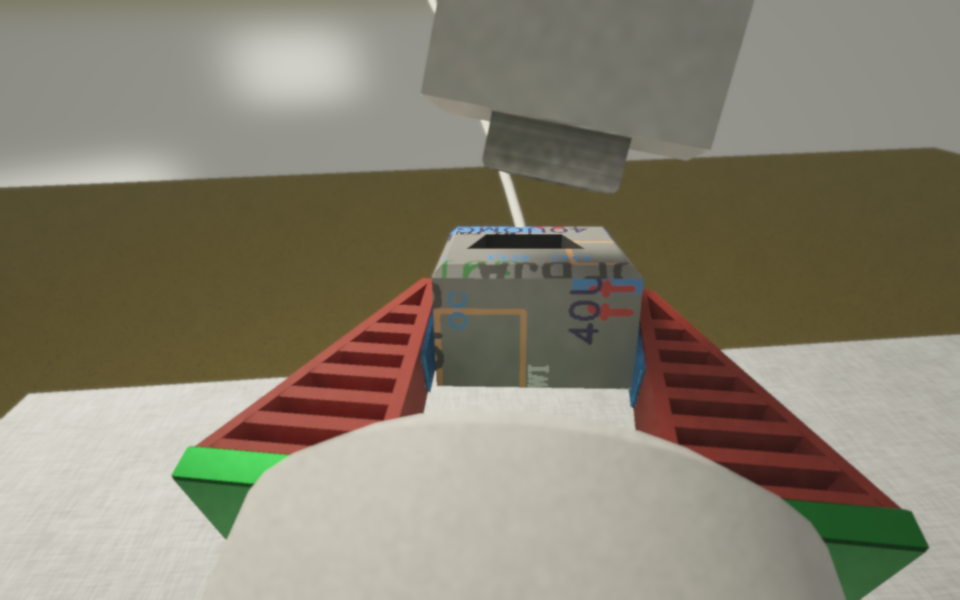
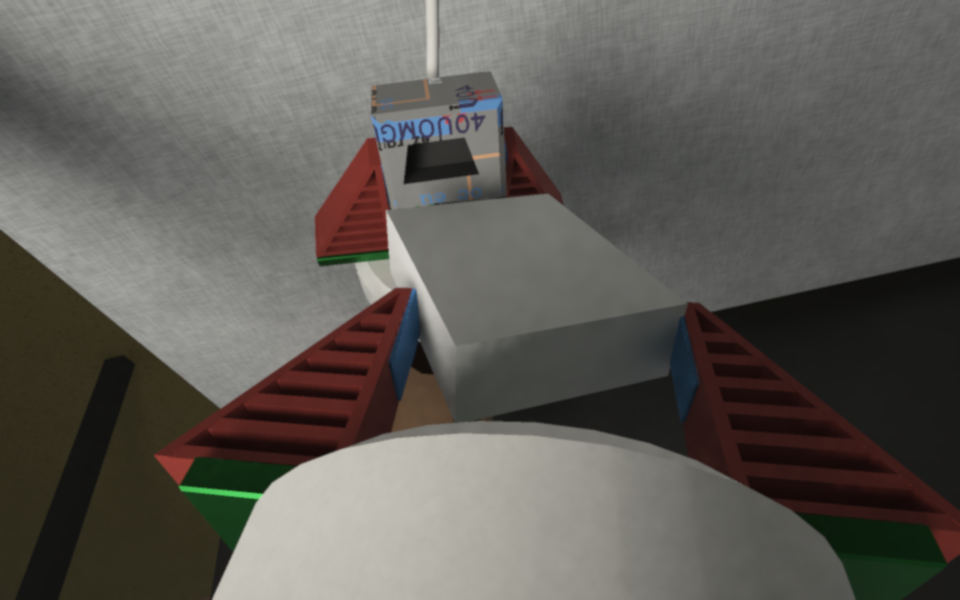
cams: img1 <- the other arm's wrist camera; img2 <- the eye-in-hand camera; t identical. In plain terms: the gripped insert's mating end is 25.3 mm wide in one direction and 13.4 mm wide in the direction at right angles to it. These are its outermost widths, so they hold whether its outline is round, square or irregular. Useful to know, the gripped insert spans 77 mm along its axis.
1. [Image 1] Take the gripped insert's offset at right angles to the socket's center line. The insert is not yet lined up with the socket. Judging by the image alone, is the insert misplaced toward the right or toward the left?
Toward the right

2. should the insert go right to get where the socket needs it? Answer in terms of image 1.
no

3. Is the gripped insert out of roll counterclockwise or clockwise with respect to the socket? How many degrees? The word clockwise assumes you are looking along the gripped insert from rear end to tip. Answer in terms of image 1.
Clockwise, 8.2°

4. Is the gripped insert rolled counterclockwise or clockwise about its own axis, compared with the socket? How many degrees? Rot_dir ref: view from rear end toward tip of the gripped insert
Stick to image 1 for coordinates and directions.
Clockwise, 8.2°

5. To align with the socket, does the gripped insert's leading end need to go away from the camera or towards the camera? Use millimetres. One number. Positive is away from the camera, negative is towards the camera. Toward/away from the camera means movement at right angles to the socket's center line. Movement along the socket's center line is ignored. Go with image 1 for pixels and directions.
13.2

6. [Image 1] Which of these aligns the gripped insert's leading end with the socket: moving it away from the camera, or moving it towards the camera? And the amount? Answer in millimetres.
Away, 13.2 mm

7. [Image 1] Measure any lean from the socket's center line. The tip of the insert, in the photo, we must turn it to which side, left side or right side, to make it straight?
right

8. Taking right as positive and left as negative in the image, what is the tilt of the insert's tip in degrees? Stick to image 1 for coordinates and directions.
-11.6°

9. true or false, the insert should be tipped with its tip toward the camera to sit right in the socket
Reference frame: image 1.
false

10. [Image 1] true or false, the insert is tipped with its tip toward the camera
true
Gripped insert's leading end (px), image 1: [549, 181]
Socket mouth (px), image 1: [524, 241]
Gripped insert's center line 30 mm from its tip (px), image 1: [588, 16]
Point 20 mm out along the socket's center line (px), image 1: [526, 150]
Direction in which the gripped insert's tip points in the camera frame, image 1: [-0.21, 0.96, 0.20]
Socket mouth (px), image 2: [438, 160]
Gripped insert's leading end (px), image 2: [460, 219]
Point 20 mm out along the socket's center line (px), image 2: [444, 192]
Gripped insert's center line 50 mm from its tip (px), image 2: [521, 296]
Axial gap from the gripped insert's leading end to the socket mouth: 15.2 mm
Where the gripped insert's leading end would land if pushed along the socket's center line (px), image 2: [455, 194]
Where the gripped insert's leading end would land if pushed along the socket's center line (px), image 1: [546, 257]
